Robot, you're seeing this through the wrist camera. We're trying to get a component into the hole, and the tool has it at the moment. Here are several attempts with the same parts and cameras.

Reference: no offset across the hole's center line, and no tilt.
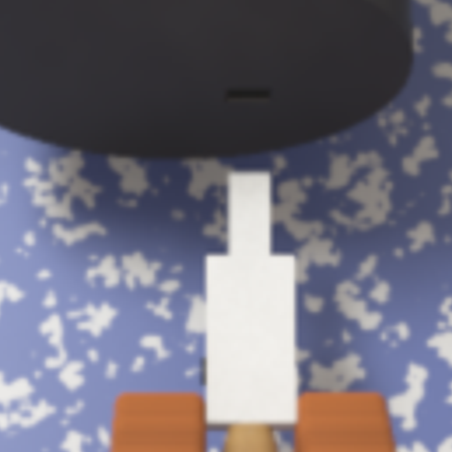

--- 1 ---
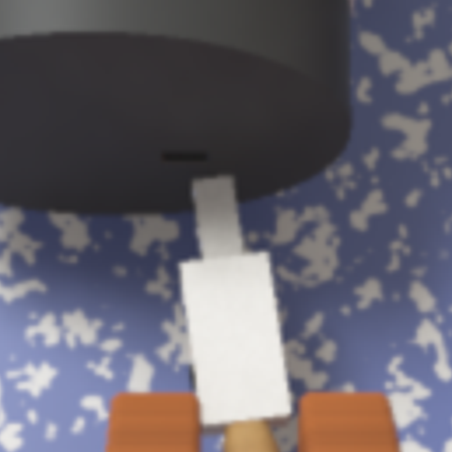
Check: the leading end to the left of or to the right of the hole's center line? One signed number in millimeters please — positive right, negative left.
+3
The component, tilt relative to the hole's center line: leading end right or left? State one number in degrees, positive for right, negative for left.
-7.5
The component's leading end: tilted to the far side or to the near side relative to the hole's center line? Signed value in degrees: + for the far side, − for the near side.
+3.4
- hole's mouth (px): (185, 158)

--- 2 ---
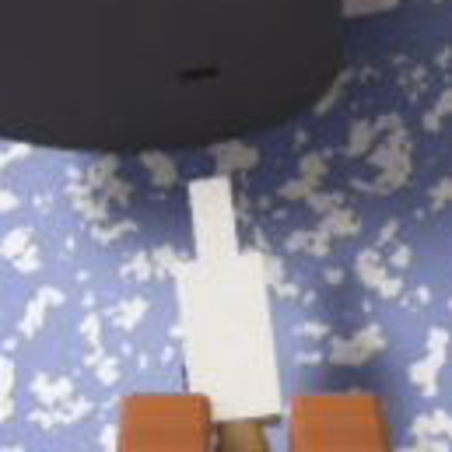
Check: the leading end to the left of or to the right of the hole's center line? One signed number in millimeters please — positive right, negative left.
+1
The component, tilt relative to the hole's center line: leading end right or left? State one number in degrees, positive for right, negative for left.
-6.5
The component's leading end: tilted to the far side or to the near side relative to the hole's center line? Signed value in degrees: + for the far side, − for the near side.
+3.5
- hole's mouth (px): (199, 76)

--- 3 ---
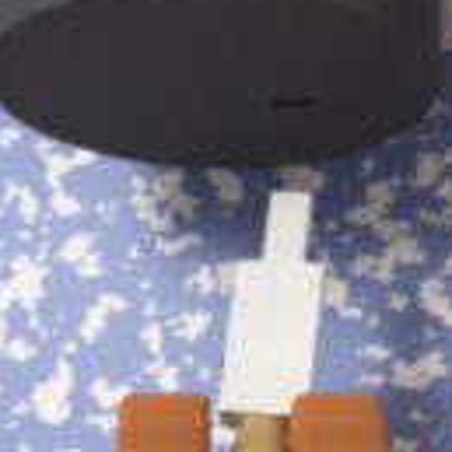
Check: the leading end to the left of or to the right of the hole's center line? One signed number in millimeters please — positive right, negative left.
0
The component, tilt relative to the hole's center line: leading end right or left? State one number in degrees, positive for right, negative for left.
+4.9
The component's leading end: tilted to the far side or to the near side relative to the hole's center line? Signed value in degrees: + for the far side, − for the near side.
+12.1
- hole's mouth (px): (294, 105)

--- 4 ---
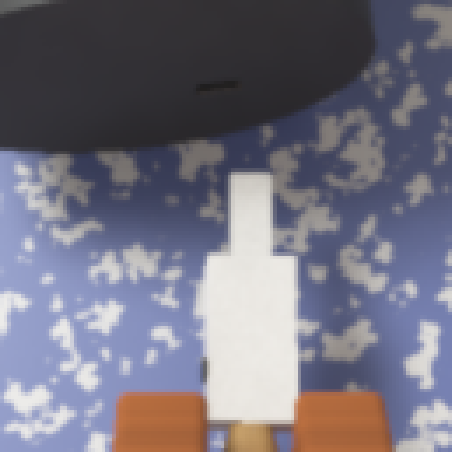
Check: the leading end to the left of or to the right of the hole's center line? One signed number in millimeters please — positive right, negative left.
+2
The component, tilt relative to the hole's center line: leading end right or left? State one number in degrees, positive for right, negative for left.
+6.3
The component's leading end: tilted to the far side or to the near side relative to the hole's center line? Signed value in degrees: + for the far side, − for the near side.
+5.6
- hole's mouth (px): (217, 87)

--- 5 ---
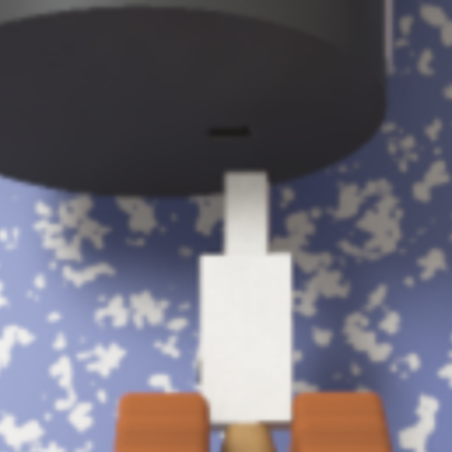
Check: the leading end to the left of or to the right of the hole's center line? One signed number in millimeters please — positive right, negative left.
+2
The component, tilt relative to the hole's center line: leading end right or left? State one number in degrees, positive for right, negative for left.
0.0
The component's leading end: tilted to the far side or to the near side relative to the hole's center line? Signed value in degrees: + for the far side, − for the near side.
0.0
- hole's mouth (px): (229, 133)
